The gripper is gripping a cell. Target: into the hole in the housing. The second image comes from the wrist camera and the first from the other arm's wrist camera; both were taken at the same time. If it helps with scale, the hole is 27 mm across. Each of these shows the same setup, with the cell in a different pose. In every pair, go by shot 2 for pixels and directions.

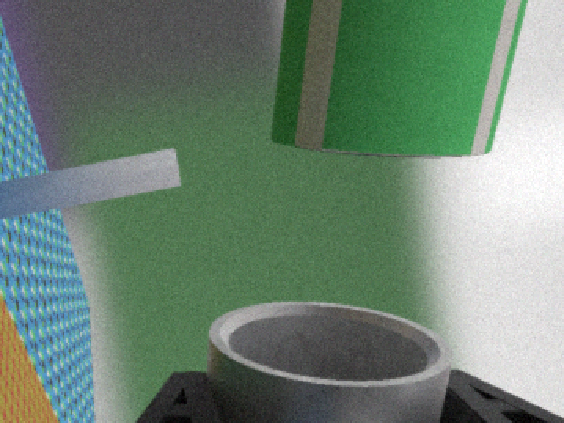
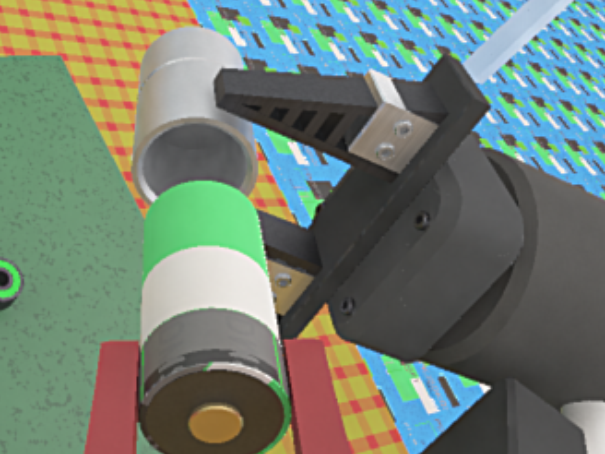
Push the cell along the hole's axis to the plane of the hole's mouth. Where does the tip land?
(198, 161)

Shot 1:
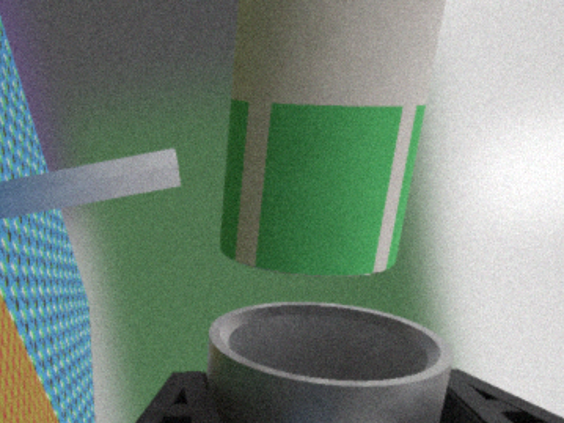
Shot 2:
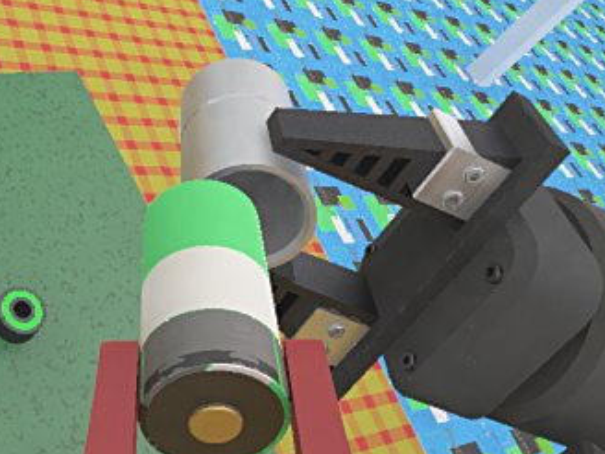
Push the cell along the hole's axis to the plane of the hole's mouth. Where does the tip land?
(200, 201)

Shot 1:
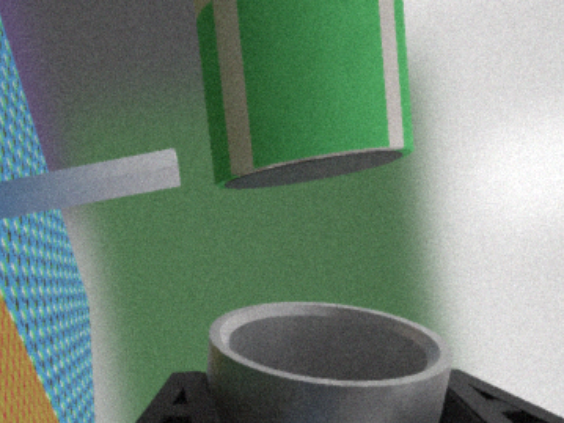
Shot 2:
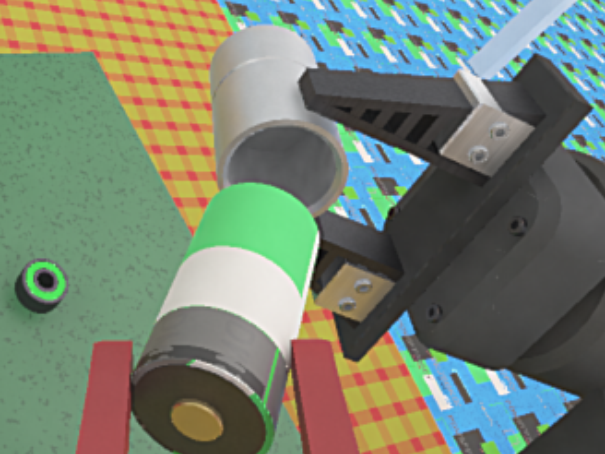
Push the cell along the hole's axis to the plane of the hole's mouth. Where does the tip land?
(252, 172)

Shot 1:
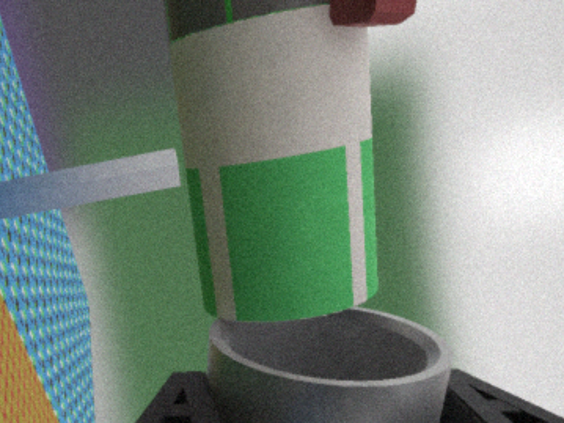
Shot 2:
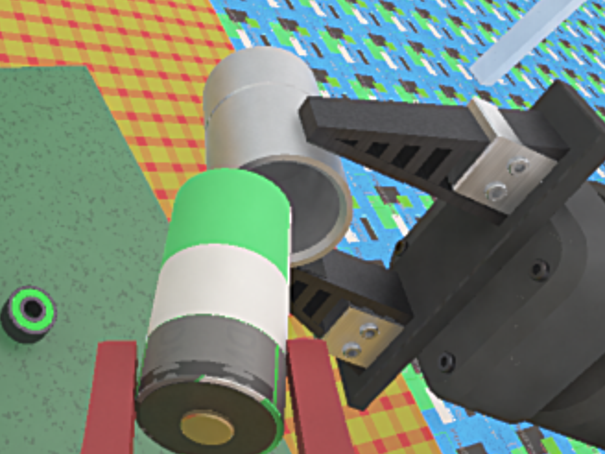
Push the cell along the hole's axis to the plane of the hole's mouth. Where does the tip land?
(231, 204)

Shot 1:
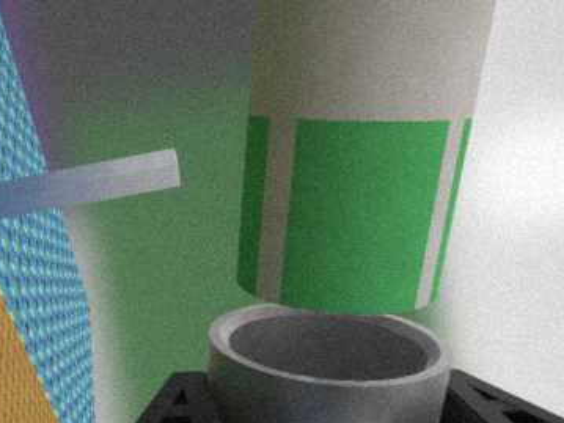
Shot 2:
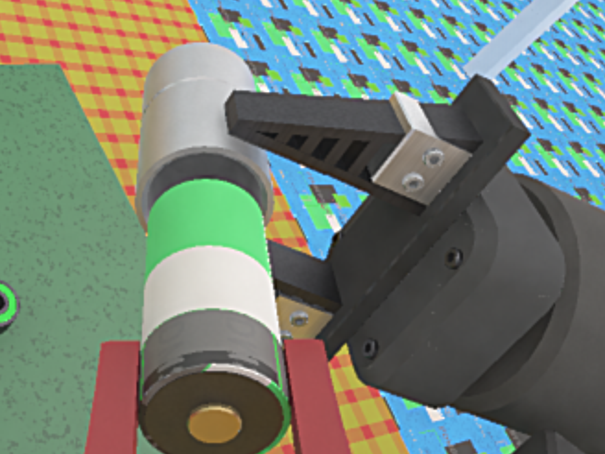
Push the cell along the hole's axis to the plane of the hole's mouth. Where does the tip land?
(204, 204)

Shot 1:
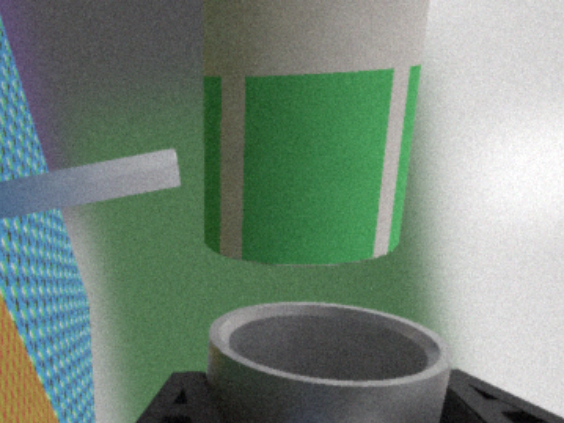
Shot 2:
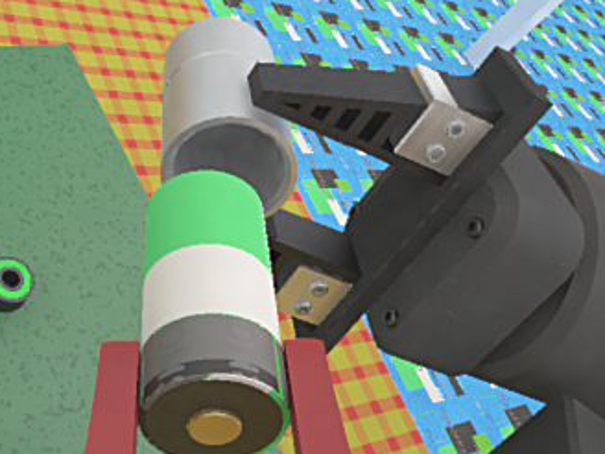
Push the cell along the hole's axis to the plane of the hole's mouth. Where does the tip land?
(202, 178)
